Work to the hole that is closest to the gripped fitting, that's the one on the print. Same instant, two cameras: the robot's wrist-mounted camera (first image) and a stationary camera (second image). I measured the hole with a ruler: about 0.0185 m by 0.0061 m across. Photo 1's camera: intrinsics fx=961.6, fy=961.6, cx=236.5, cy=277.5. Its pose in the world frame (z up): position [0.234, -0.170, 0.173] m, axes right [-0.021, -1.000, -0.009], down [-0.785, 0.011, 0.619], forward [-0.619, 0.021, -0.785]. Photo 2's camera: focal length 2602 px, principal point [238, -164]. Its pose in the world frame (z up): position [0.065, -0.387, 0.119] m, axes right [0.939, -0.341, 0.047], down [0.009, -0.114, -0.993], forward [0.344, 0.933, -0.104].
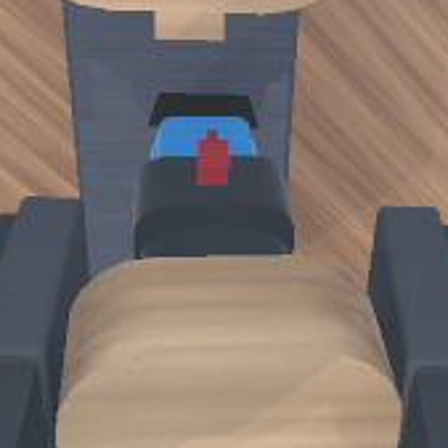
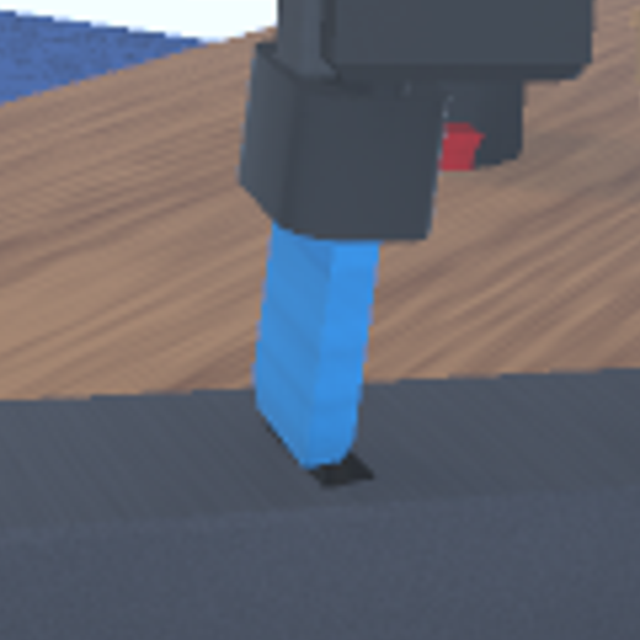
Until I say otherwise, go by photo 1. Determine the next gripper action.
Swing the gripped fitting's back end 4° left and 3° to the far side, pivoting on its tip. Shift the gripped fitting 0.0022 m to the near side. Then guide it straight in.
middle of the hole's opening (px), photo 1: [203, 110]
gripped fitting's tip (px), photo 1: [203, 128]
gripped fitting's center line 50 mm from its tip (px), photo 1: [219, 317]
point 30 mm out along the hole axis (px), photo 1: [195, 216]
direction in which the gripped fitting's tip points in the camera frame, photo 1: [-0.07, -0.58, 0.81]
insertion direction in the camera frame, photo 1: [0.01, -0.62, 0.79]
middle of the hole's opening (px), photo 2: [322, 454]
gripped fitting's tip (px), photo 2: [301, 436]
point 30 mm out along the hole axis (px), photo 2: [338, 149]
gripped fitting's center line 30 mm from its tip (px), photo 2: [341, 136]
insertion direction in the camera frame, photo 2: [-0.05, 0.99, 0.10]
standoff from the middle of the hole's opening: 0.0019 m
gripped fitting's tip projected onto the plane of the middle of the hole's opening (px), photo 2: [300, 455]
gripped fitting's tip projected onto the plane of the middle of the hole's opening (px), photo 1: [203, 123]
